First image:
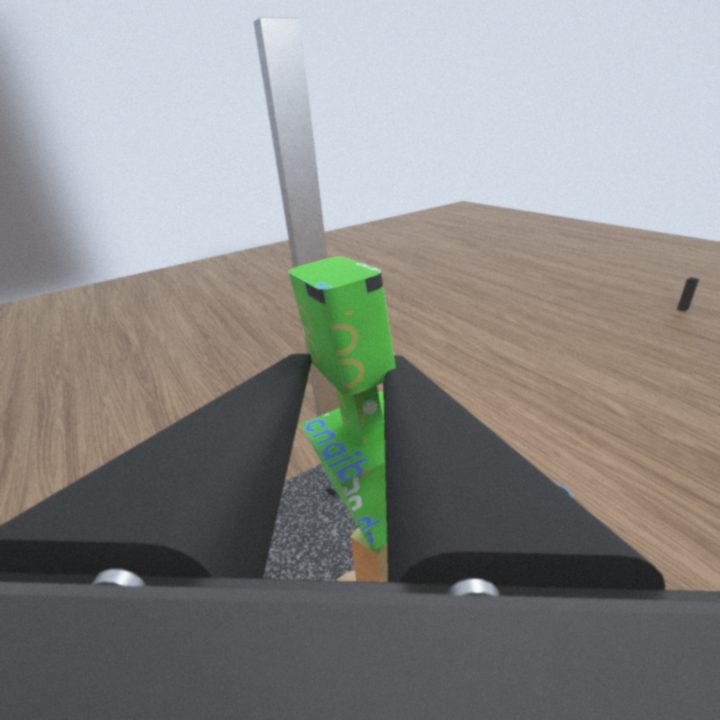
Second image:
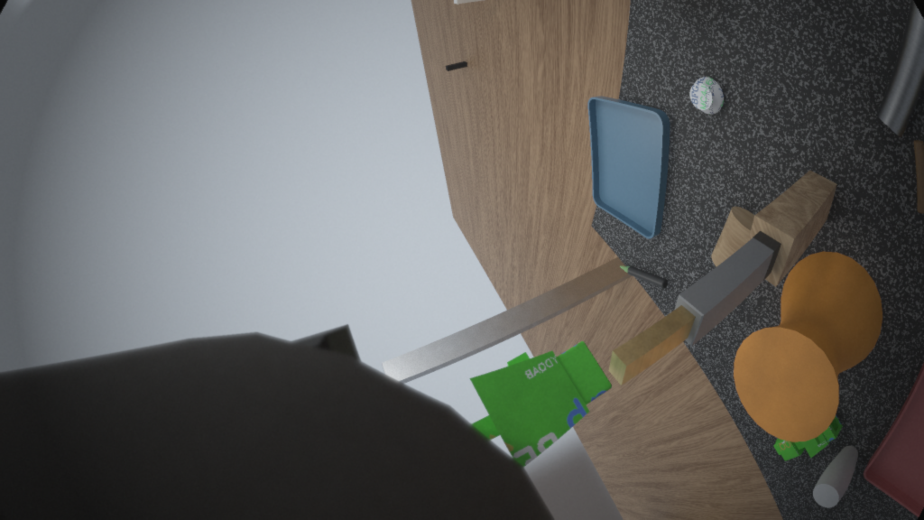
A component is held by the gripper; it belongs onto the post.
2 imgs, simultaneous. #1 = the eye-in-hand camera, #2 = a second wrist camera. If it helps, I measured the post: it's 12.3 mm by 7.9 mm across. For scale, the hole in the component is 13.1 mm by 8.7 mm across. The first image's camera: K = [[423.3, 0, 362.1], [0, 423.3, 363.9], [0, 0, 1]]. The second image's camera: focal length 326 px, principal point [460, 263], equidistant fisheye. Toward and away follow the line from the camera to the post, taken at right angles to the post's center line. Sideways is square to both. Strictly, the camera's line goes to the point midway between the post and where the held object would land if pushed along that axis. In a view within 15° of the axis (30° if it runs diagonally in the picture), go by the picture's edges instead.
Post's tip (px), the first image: [370, 537]
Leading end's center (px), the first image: [381, 515]
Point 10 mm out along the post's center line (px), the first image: [368, 518]
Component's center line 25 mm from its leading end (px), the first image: [369, 458]
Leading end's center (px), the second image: [590, 369]
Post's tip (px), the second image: [617, 368]
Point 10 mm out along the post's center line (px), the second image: [593, 382]
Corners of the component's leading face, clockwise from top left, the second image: [583, 339], [613, 386], [597, 394], [572, 354]
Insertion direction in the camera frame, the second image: [0.92, -0.37, 0.14]
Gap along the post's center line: 9 mm
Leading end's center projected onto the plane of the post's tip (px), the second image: [610, 357]
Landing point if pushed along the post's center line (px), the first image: [382, 531]
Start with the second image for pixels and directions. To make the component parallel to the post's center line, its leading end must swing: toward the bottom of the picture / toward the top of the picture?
Down
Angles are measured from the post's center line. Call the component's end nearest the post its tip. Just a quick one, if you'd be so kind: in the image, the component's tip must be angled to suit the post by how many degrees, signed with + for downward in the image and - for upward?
+3°
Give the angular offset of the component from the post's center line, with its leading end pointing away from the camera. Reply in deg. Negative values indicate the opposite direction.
-6
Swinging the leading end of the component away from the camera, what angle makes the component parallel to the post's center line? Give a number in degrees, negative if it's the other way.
6
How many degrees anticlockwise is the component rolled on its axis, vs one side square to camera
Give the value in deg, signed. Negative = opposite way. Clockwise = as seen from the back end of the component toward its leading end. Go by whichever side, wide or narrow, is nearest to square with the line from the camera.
2
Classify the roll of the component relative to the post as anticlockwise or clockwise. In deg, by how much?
Clockwise, 24°
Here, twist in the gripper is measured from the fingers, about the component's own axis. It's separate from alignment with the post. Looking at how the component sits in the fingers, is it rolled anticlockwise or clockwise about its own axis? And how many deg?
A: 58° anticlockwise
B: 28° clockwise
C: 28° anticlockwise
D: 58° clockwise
C
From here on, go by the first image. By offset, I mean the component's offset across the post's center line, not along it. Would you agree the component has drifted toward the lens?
No
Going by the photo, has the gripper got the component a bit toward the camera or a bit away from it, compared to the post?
A bit away from the camera, 2 mm.
